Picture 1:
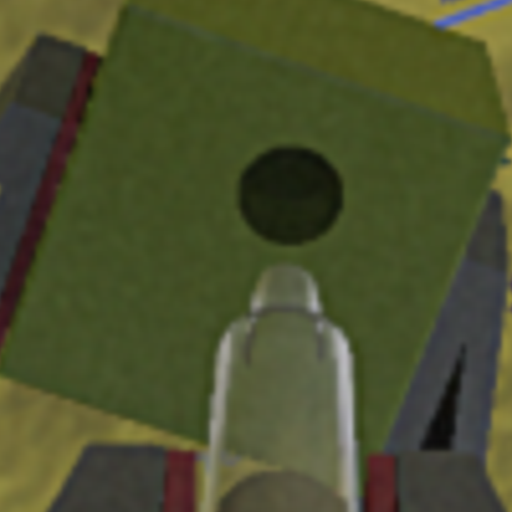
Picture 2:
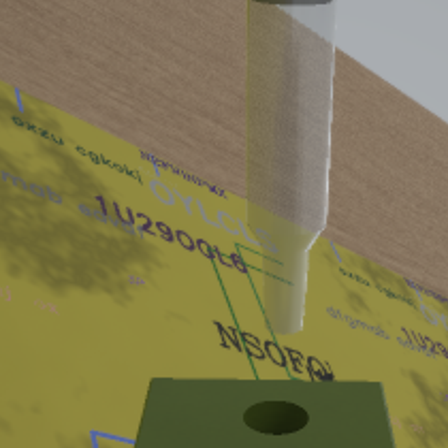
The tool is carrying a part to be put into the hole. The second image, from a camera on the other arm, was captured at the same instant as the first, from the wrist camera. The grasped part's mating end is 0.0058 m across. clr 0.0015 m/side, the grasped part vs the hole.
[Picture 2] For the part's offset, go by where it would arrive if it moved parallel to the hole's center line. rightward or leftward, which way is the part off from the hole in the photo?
rightward
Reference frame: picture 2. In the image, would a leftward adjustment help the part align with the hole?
Yes
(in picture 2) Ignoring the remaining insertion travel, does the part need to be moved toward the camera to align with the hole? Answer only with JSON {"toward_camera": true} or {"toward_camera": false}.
{"toward_camera": false}
